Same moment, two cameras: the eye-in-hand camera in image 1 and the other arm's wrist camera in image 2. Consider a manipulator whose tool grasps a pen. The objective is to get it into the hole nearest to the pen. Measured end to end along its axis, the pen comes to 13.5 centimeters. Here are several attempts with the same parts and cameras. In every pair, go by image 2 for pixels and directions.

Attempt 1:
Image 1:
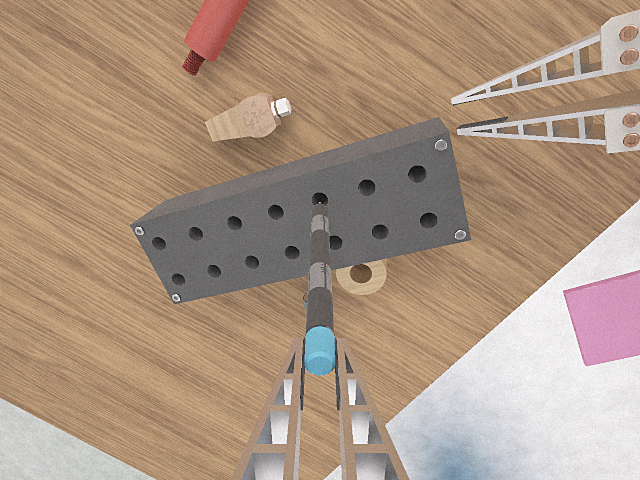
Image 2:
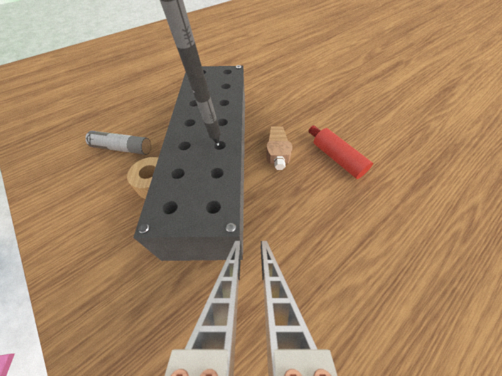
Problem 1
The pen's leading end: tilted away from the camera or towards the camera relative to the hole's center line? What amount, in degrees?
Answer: away, 8°
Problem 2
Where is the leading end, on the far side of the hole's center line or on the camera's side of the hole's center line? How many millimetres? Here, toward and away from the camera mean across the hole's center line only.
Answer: far side, 0.6 mm
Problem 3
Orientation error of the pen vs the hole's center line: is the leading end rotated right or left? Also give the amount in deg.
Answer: right, 5°

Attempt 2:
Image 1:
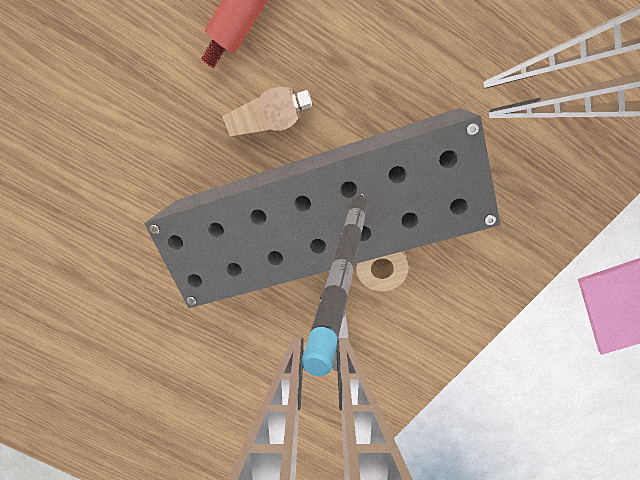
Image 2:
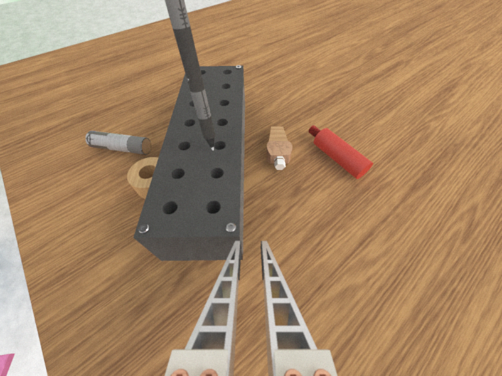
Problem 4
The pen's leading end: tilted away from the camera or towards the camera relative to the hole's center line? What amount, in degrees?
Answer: towards, 9°
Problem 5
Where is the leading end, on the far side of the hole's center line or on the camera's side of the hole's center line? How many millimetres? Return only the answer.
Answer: camera's side, 5.1 mm
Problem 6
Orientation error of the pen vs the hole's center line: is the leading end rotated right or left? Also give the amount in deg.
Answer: right, 2°

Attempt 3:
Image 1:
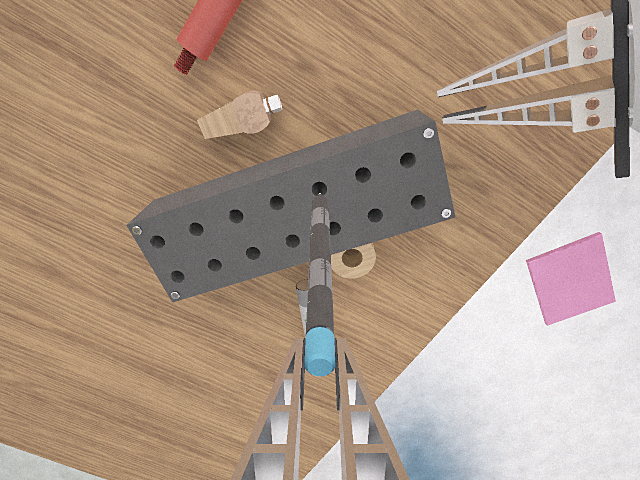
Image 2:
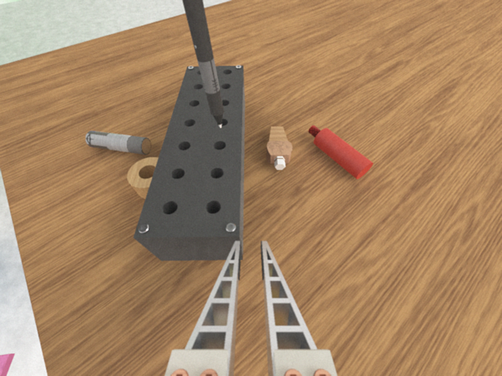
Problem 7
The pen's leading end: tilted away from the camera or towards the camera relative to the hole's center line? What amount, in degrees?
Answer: towards, 2°
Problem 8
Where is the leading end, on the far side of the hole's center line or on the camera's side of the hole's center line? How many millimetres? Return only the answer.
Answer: camera's side, 2.3 mm
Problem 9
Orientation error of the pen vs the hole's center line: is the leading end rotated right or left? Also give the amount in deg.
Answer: right, 3°

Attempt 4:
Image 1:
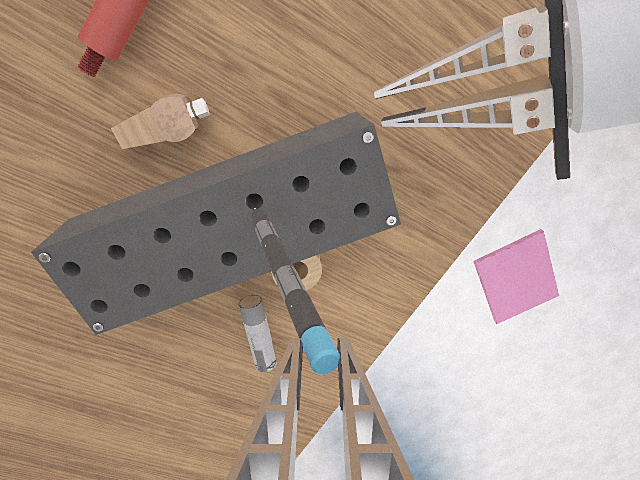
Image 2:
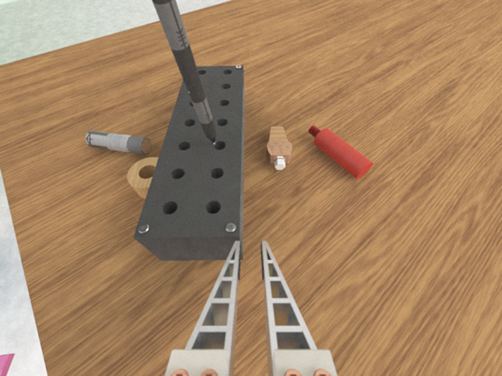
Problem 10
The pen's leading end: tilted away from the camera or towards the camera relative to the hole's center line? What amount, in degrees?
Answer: away, 9°
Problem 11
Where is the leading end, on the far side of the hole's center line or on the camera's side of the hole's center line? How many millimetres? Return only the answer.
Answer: far side, 2.2 mm
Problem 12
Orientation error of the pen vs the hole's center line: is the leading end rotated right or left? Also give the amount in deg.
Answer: right, 5°

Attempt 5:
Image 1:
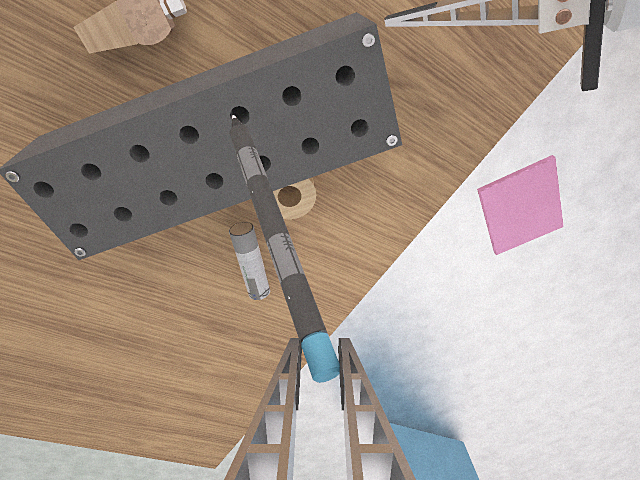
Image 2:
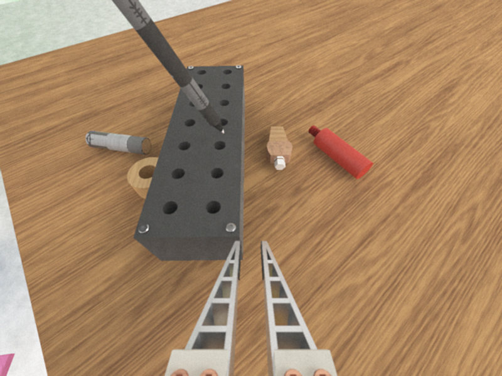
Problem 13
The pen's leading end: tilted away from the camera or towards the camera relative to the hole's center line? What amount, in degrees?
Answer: away, 3°
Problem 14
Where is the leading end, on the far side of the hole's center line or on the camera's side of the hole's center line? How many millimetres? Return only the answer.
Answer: 0.0 mm
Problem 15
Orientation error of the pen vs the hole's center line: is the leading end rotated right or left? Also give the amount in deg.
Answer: right, 22°
